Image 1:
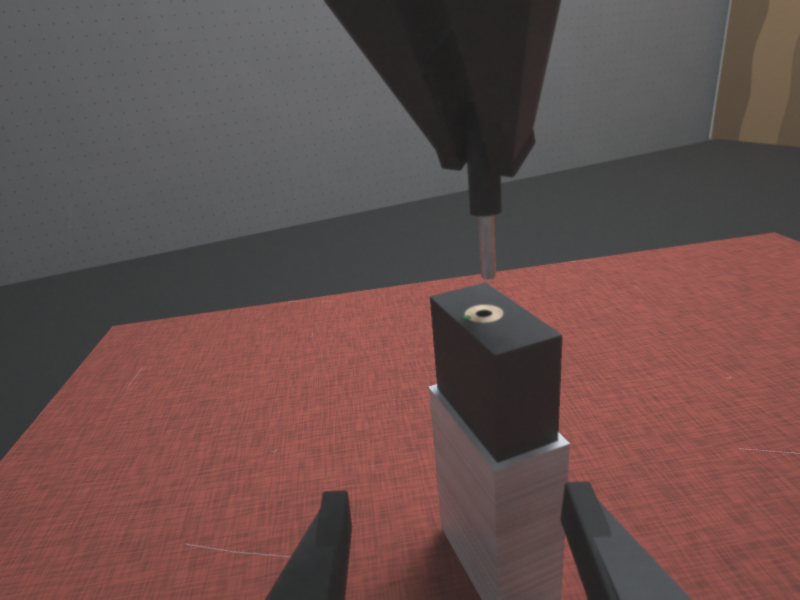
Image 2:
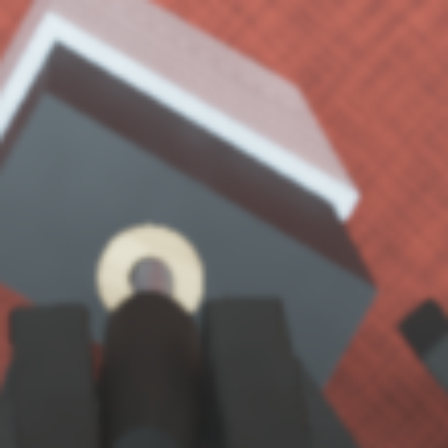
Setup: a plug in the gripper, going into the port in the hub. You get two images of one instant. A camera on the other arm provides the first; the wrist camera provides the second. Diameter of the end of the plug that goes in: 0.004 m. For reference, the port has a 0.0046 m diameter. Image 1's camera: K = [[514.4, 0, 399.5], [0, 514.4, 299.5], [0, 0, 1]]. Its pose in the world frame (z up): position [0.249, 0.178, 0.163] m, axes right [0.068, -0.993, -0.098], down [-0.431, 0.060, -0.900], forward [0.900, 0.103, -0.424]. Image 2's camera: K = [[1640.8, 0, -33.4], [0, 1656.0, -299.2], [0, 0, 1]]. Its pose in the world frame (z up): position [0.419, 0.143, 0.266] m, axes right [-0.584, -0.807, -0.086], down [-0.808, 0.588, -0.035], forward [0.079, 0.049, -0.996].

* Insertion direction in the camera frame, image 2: [0.09, 0.04, 1.00]
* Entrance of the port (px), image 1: [484, 313]

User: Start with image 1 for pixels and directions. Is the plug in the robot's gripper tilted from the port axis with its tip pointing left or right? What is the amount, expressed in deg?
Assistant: Right, 0.8 degrees
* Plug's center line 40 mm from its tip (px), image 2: [148, 439]
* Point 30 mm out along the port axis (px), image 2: [159, 393]
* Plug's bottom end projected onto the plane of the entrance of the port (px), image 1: [489, 309]
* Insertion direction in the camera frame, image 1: [0.10, 0.90, 0.42]

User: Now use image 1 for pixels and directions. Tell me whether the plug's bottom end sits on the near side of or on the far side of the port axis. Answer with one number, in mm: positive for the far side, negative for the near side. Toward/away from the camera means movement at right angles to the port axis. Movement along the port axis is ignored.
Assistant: 3

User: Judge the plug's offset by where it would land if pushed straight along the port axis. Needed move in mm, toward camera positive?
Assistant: 3 mm
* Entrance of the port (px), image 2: [150, 279]
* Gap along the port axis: 9 mm

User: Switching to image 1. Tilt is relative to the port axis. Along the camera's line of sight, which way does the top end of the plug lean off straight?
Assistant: Away from the camera
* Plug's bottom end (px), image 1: [488, 278]
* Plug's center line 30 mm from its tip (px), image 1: [483, 164]
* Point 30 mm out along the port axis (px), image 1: [480, 205]
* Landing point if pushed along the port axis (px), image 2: [150, 249]
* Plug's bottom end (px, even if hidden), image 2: [152, 278]

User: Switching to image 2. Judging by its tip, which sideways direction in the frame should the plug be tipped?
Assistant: Left
